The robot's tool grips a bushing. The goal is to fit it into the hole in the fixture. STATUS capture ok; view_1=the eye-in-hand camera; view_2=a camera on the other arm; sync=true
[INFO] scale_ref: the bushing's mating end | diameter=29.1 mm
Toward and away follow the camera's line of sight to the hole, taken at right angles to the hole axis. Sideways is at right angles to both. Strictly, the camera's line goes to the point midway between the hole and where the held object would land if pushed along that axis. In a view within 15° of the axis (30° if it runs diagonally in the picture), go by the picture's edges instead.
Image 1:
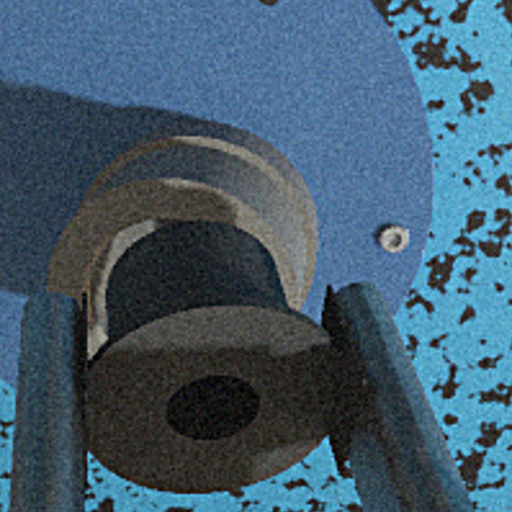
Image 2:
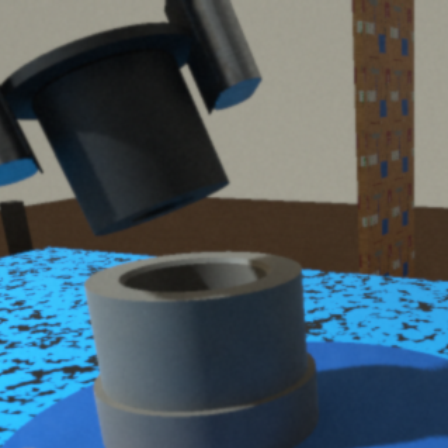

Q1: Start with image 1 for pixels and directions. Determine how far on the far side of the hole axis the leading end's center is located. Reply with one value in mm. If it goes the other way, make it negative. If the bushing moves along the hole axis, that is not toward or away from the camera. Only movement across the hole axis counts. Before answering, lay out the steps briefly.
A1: Image 1: leading end at (192,291), hole at (170,299)
Image 2: leading end at (163,209), hole at (196,273)
Let g be the gap along the axis, d the offset away from image 1's camera, and s the offset to the right in image 1
s ≈ 3.0 mm
In image 1 it looks -2.8 mm out along the axis: 0.44 g + 0.9 d - 0.02 s = -2.8
In image 2 it looks 13.4 mm out along the axis: 0.98 g + 0.21 d + 0.04 s = 13.4
Solving: g = 15.9 mm, d = -10.8 mm
So: -10.8
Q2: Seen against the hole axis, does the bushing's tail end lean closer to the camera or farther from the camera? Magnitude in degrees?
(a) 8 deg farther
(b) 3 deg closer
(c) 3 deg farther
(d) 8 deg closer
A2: a
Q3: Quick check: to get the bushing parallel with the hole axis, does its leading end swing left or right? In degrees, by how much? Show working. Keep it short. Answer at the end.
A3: Leading end at (192,291)
20 mm back along its center line: (206,371)
If it were straight, that would be at (169,342)
The difference has a component of 45.9 px right
At about 6.65 px/mm, that's 45.9 / 6.65 = 6.9 mm
Its tail end leans asin(6.9 / 20) = 20° that way, so its leading end points left
So: 20 deg right
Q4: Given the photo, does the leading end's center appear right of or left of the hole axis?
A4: right
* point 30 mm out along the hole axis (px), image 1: (133,372)
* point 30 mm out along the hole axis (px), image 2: (180,133)
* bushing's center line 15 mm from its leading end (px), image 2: (130,136)
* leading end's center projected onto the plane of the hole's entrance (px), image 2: (173,285)
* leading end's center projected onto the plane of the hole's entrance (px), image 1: (207,258)
